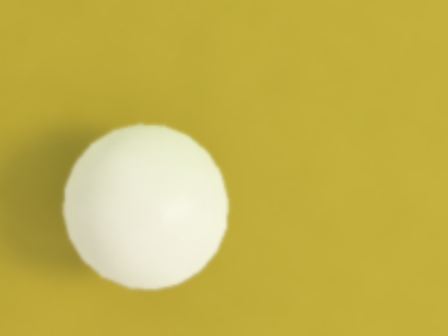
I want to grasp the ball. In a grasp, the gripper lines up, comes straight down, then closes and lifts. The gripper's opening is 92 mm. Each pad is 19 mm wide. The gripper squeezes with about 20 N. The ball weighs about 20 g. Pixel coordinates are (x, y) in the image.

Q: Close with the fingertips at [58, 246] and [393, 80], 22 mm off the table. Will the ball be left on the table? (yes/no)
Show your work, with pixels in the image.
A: Way in: clear.
The fingers overlap it by 18 mm from their tips.
Width at the pads: 38 mm
Once gripped, the pads press on it about 10° from head-on.
Weight: about 20 g
Center of mass: [144, 205], 1 mm horizontally from the middle of where it's gripped
The pads can hold that.
Answer: no
